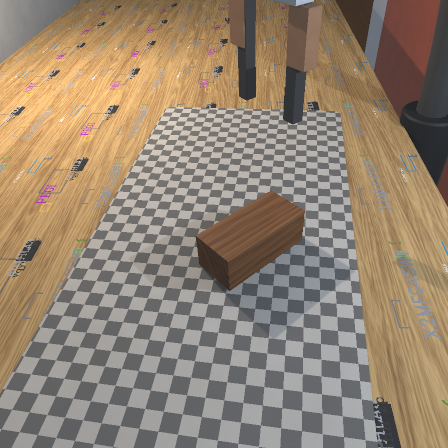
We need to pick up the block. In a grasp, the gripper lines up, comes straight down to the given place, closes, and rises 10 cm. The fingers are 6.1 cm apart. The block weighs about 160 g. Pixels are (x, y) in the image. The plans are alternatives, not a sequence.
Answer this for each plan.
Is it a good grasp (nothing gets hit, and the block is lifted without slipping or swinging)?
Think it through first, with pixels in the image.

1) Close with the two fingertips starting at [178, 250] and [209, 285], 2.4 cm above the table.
Way in: clear.
Between the pads: nothing. They close 1.0 cm to the side of it.
Answer: No.

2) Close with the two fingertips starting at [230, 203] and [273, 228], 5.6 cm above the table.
Way in: clear.
Between the pads: nothing. They close 1.1 cm short of it.
Answer: No.

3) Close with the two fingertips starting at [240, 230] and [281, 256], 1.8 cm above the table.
Way in: a finger hits the block at [232, 213].
Answer: No.

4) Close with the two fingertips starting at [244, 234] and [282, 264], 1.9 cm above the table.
Way in: a finger hits the block at [231, 214].
Answer: No.
